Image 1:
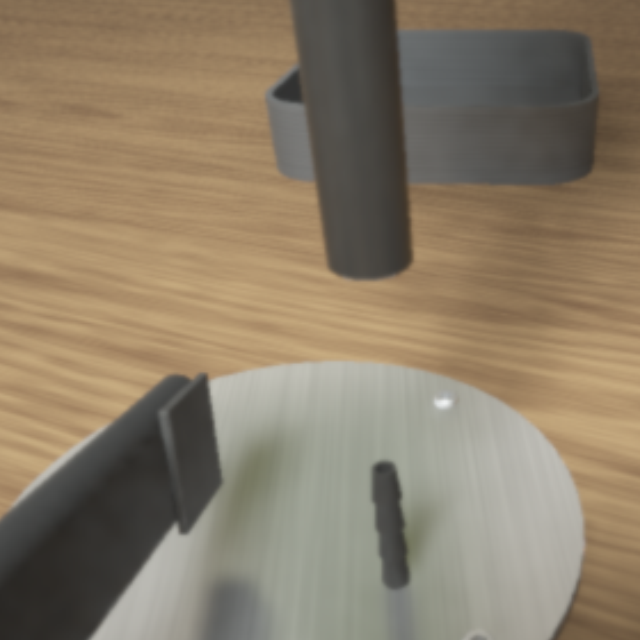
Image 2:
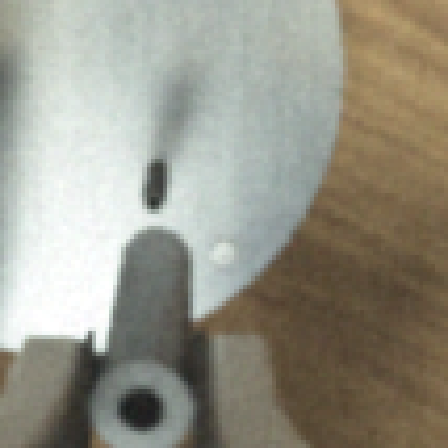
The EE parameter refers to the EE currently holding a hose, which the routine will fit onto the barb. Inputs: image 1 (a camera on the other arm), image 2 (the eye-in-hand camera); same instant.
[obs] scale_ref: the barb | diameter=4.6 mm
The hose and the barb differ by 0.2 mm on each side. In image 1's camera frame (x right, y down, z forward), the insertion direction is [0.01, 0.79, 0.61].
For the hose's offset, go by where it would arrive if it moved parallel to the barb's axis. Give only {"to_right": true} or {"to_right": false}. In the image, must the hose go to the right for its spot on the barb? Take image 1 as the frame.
{"to_right": false}
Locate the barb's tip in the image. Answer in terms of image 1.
(383, 468)
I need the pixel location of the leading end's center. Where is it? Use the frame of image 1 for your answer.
(370, 263)
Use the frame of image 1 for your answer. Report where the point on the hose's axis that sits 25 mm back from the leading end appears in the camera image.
(345, 26)
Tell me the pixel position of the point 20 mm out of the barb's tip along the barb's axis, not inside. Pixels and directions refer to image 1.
(369, 346)
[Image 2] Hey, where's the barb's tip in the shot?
(153, 203)
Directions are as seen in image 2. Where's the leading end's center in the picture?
(156, 261)
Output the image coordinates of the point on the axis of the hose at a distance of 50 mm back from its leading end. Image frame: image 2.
(141, 403)
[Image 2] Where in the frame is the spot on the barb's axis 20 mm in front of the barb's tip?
(149, 236)
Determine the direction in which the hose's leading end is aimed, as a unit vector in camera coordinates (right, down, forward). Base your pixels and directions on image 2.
[0.02, -0.32, 0.95]
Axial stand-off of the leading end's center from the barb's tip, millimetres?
31 mm
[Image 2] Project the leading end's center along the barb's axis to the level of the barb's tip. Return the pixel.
(161, 204)
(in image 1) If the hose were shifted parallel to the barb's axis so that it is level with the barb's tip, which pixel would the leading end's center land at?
(392, 468)
